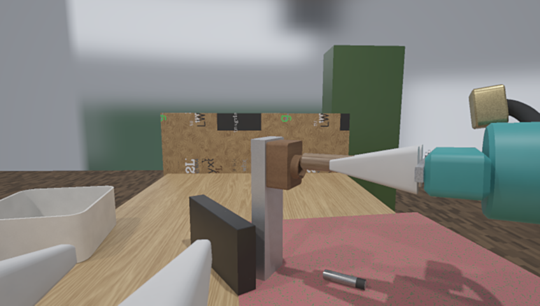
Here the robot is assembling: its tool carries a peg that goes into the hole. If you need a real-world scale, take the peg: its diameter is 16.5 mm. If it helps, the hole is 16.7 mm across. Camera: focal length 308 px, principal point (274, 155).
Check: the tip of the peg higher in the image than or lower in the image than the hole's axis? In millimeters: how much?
6.1 mm higher
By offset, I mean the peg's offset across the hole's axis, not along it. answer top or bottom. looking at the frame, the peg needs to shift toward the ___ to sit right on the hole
bottom
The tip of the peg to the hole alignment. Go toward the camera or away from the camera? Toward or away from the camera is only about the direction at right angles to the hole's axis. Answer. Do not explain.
Away
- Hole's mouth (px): (302, 167)
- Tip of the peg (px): (302, 161)
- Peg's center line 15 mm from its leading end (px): (317, 162)
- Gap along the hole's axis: 3.2 mm
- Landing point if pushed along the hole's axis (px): (299, 160)
